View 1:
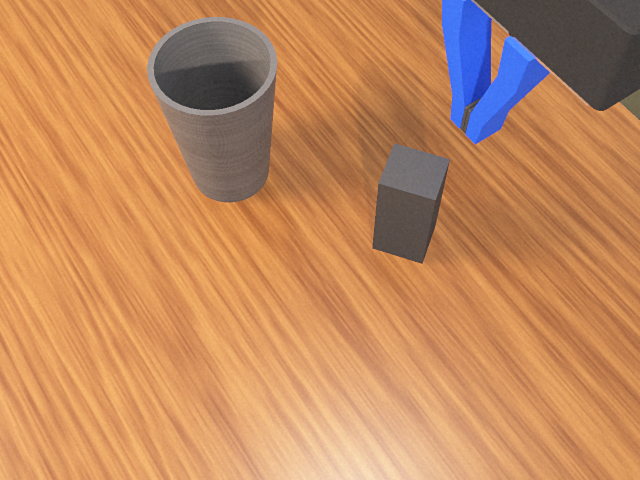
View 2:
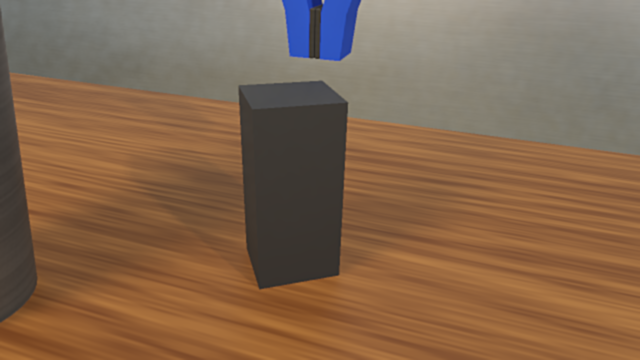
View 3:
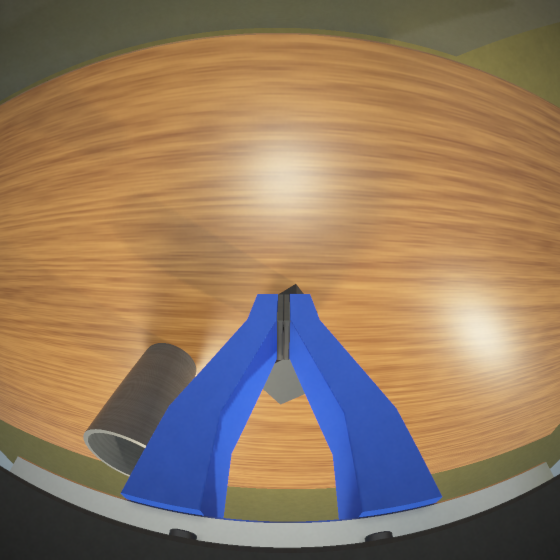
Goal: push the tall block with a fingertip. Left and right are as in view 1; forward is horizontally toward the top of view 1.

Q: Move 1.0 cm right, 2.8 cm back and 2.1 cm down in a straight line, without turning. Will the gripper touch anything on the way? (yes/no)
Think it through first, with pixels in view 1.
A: Path of the gripper's tip: (475, 124) to (492, 187)
Height above the table: 7.4 cm to 5.3 cm
Nothing is in the way.
Answer: no
